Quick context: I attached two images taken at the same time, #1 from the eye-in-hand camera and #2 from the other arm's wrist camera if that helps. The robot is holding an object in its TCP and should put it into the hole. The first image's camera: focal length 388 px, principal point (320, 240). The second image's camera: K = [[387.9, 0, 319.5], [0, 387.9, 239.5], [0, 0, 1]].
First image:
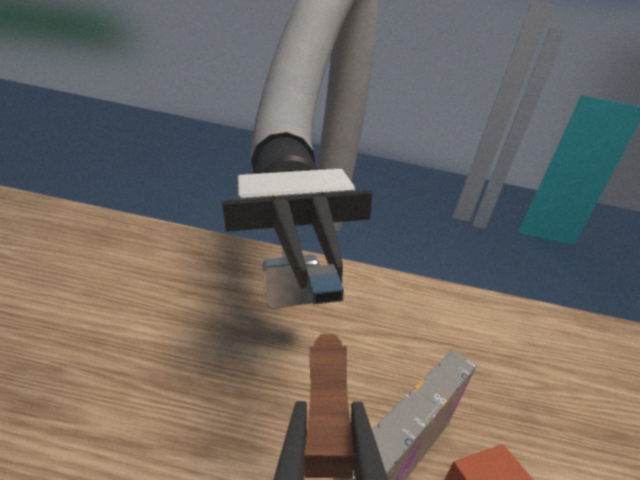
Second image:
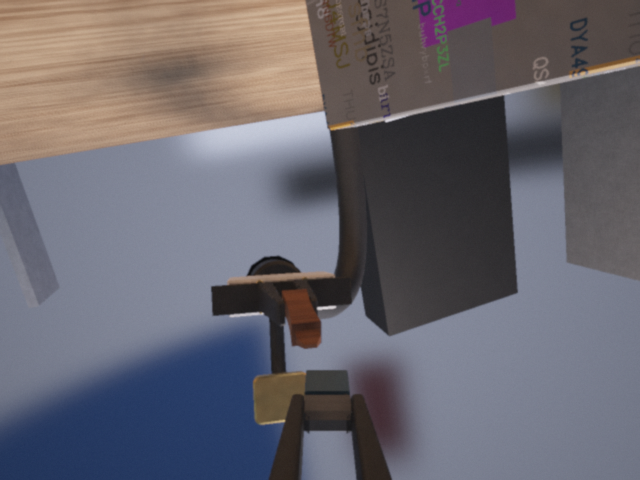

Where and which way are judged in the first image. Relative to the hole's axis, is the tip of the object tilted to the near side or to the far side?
Far side

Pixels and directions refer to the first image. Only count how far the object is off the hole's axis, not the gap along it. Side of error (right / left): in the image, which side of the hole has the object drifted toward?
Left

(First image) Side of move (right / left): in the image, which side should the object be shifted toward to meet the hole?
Right

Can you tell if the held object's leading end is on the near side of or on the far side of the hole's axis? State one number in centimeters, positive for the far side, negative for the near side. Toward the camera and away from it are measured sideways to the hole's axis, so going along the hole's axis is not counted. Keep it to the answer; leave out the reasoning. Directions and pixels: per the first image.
-0.5

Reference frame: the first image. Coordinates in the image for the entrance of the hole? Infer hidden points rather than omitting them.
(328, 297)

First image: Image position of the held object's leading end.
(327, 335)

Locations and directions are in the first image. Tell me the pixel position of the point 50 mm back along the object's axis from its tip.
(329, 453)

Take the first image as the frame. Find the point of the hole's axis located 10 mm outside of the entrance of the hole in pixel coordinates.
(333, 310)

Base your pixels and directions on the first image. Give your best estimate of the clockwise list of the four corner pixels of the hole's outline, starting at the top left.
(315, 294), (341, 291), (341, 300), (315, 303)

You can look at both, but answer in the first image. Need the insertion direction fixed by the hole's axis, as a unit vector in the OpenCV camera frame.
[-0.19, -0.49, 0.85]

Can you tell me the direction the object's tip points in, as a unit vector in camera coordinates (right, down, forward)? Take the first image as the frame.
[0.01, -0.49, 0.87]

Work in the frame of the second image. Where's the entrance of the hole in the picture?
(326, 378)

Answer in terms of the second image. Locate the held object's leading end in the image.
(310, 346)

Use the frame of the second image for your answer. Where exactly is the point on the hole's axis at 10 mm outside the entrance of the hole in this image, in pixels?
(326, 363)

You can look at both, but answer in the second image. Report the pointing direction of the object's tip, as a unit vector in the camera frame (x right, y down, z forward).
[0.20, 0.24, -0.95]

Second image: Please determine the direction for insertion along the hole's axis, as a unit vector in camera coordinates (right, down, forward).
[0.00, 0.25, -0.97]

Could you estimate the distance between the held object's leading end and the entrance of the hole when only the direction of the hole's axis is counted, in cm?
2.9 cm

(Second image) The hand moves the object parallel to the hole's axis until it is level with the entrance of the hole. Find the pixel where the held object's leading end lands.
(309, 387)

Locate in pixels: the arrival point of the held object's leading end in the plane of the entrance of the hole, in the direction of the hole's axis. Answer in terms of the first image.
(315, 293)
